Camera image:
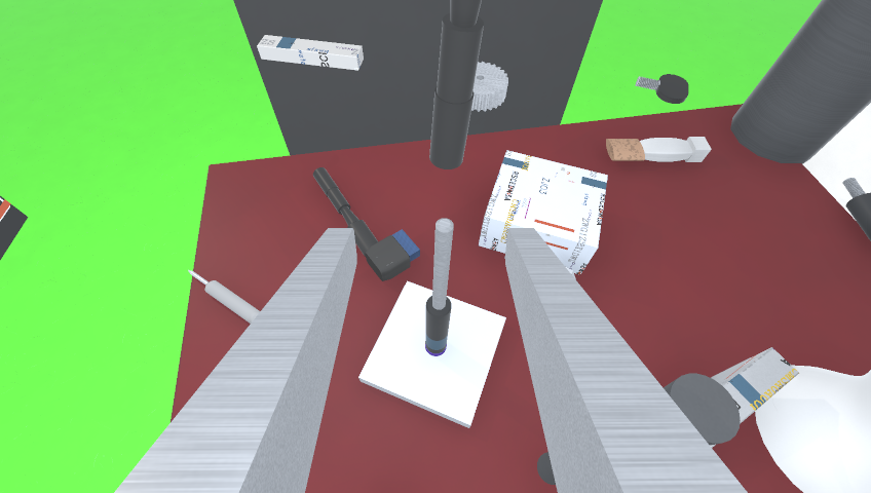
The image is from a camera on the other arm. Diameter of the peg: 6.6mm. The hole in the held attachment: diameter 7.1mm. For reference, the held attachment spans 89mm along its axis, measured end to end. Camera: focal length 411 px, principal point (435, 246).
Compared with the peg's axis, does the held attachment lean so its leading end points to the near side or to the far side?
near side
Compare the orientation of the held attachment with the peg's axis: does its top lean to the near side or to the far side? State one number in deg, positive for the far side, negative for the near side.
2
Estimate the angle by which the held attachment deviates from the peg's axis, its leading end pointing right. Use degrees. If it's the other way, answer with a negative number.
-3
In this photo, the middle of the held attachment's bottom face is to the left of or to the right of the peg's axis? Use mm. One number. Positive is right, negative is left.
-1.0
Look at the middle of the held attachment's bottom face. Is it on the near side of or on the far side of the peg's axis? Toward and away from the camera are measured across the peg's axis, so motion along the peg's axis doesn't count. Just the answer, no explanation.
far side
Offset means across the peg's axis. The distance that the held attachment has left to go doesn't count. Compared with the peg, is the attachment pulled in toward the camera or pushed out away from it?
Pushed out
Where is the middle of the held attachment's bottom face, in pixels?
(446, 158)
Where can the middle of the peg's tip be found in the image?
(444, 223)
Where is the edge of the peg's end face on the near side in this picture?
(444, 227)
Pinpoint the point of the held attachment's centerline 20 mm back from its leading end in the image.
(452, 107)
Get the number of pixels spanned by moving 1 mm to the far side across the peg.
2.2
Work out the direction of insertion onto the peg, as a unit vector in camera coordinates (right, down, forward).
[-0.03, 0.55, 0.83]
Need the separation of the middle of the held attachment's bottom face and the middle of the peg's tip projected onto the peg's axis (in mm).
19.7
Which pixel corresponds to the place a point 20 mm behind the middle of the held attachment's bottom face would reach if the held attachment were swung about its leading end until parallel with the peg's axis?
(449, 108)
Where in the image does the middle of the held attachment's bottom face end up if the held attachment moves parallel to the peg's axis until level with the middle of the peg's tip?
(443, 196)
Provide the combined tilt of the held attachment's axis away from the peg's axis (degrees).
4
